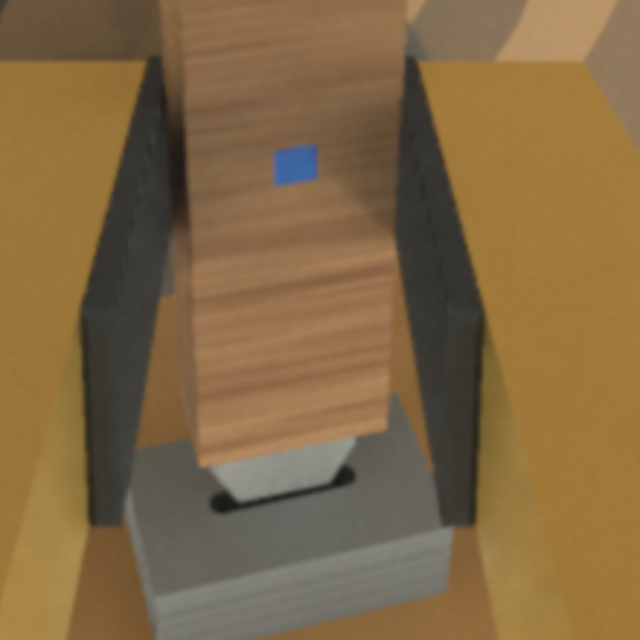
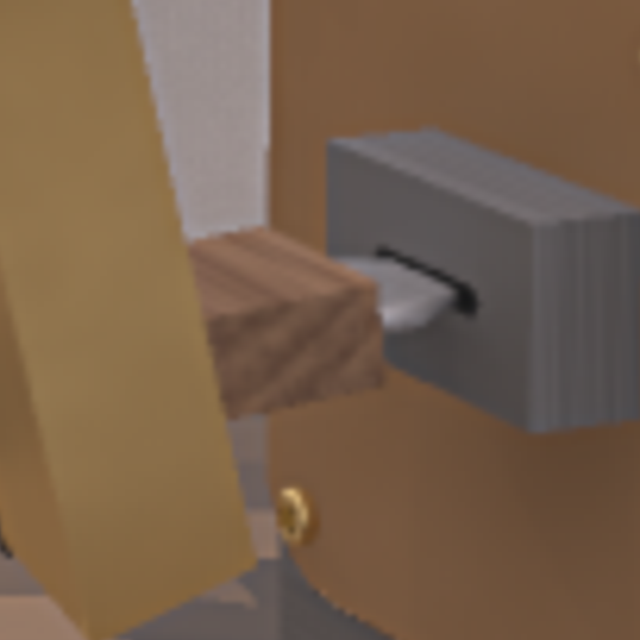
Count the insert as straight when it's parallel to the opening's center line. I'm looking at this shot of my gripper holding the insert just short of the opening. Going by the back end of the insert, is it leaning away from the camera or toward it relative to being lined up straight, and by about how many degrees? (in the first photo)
Away from the camera, 5°

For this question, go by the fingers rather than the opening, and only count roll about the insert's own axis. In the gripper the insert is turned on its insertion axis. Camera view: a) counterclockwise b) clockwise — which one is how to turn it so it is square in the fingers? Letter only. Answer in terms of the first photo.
b

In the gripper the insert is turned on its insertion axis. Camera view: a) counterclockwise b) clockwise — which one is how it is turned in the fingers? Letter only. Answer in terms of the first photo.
a

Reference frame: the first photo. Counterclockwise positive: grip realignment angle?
-15°
